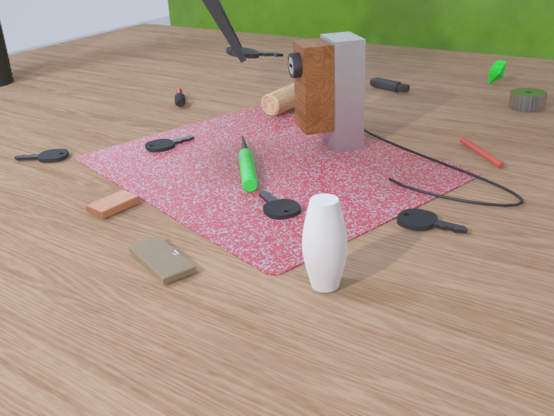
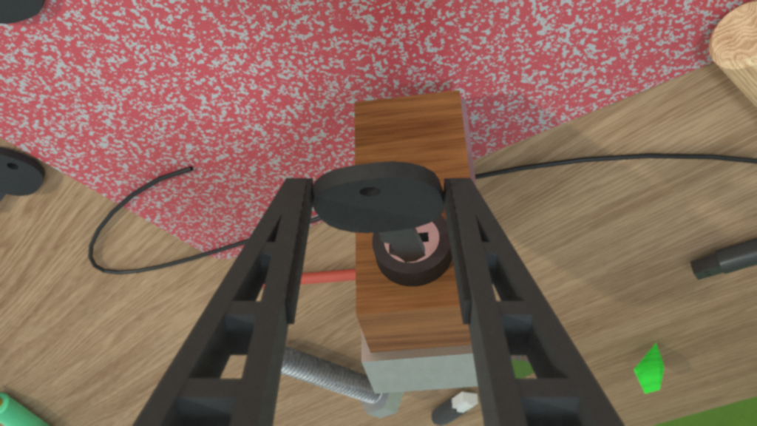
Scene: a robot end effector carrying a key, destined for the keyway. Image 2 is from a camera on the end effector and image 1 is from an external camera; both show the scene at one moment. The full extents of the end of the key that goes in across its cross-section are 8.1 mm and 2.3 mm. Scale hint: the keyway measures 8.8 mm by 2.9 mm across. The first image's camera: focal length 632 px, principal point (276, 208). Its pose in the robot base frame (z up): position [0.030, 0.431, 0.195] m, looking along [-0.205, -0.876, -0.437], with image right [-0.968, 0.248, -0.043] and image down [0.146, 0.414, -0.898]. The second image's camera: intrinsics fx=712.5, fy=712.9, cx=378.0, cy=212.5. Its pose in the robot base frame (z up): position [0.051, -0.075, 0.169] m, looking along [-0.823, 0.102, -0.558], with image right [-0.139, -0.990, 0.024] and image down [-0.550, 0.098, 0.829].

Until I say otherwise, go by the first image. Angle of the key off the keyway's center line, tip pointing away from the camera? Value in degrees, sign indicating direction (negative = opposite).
8
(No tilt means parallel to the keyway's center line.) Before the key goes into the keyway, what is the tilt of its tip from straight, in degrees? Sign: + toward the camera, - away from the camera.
-8°
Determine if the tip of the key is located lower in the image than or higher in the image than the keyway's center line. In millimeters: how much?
Higher, 9 mm
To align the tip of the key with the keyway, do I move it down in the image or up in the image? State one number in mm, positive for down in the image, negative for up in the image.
9
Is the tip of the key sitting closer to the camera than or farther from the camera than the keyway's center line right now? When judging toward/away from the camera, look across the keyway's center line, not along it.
Closer
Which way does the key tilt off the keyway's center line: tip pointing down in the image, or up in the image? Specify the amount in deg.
Down, 8°
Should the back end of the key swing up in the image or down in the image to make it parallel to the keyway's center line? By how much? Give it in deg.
Down, 8°
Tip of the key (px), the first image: (282, 54)
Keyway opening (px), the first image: (291, 65)
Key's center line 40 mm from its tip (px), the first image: (235, 52)
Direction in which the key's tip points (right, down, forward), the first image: [0.93, -0.03, 0.36]
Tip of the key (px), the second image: (410, 257)
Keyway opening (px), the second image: (411, 238)
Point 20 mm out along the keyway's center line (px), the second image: (402, 193)
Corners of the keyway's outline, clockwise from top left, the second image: (394, 235), (428, 232), (428, 241), (394, 245)
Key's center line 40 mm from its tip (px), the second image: (371, 186)
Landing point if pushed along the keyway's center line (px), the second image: (413, 270)
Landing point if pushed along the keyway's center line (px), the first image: (290, 54)
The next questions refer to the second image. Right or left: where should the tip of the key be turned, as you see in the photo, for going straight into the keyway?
left
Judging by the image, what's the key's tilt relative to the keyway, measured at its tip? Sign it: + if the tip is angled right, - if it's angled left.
6°
